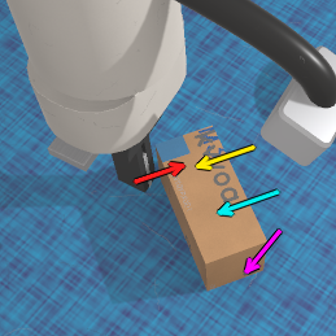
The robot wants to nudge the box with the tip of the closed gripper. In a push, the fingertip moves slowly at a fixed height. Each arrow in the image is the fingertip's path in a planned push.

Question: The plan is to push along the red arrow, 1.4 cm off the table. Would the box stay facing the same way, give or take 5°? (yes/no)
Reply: no
